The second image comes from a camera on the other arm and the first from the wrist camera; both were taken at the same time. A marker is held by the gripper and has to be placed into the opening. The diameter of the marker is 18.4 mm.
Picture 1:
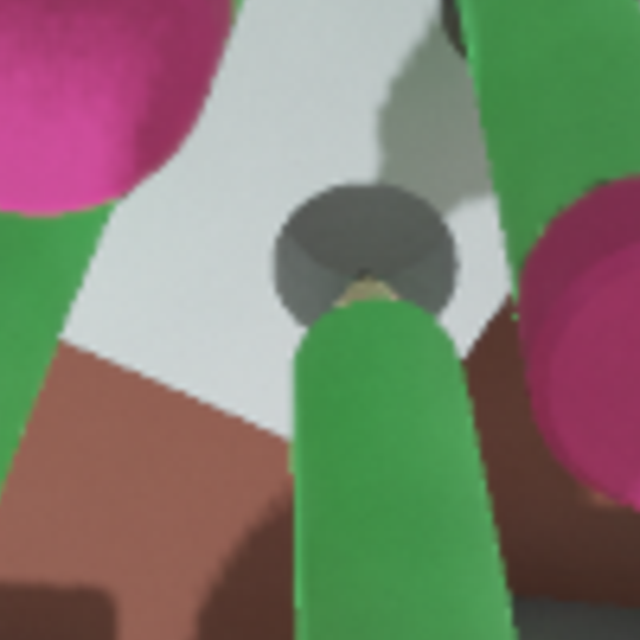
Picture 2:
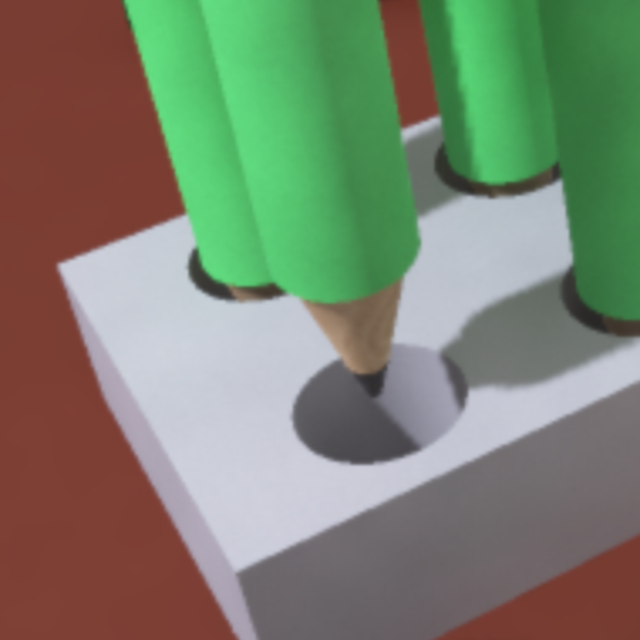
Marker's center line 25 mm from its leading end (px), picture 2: (343, 245)

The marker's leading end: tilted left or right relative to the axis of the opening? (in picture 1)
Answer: Left
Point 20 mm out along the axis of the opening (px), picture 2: (351, 281)
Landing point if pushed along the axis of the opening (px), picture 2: (377, 404)
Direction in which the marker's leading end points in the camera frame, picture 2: [0.06, 0.77, 0.63]
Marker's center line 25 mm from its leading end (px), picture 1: (376, 376)
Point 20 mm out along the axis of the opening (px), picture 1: (363, 336)
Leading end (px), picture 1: (365, 277)
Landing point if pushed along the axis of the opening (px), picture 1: (365, 271)

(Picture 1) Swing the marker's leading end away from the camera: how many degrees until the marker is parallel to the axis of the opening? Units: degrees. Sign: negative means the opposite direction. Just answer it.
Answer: 2
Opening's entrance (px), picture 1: (365, 267)
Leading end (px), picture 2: (374, 392)
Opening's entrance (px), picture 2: (380, 401)
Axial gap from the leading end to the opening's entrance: 2 mm

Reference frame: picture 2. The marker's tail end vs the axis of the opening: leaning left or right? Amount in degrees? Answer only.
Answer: 1° right
